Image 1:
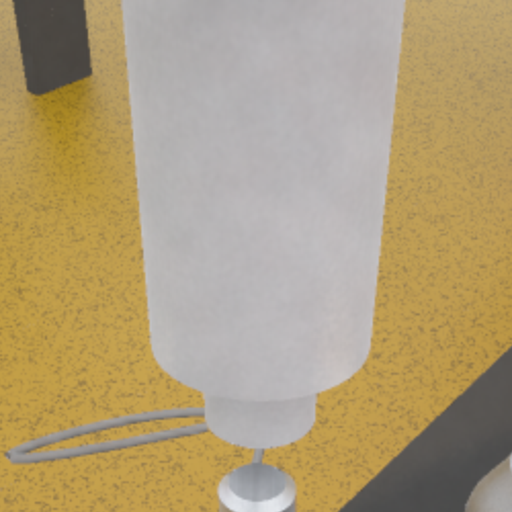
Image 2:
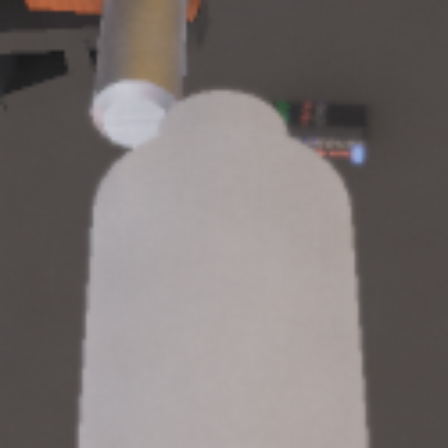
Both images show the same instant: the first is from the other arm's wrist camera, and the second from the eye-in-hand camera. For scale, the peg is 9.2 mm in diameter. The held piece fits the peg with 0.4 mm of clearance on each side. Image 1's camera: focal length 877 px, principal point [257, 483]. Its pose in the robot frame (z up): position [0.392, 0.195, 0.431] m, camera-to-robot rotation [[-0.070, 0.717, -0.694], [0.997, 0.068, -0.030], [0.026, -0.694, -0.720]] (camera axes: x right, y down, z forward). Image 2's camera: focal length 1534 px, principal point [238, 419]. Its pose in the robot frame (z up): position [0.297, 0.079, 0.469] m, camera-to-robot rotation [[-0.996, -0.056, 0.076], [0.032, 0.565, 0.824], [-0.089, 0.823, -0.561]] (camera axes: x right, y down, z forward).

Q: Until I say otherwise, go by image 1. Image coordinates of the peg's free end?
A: [257, 481]

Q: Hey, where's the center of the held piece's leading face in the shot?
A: [260, 416]

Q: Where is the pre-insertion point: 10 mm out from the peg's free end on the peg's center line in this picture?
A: [257, 413]

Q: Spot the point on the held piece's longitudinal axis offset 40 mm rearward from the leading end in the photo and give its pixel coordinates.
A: [262, 65]

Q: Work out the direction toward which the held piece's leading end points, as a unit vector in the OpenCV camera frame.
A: [0.00, 0.76, 0.65]

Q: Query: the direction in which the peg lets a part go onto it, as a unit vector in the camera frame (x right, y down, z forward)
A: [0.00, 0.75, 0.66]

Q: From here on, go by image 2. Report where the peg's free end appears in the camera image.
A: [136, 123]

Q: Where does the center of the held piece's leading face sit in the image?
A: [222, 139]

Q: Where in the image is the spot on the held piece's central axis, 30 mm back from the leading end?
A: [222, 376]

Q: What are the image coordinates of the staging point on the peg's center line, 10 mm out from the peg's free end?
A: [130, 194]

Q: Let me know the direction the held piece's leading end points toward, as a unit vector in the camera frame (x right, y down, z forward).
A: [-0.01, -0.81, 0.59]

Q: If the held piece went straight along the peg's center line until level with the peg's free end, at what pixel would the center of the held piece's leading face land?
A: [222, 120]

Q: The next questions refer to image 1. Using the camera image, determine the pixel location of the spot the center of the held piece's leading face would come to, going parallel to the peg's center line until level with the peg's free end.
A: [260, 434]

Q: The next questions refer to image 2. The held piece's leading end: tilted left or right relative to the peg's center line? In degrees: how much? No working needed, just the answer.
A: left, 1.4°

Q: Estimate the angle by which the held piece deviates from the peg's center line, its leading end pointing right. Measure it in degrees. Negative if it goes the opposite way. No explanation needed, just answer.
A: -1.4

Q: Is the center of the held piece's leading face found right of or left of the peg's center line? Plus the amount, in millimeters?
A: right, 8.8 mm
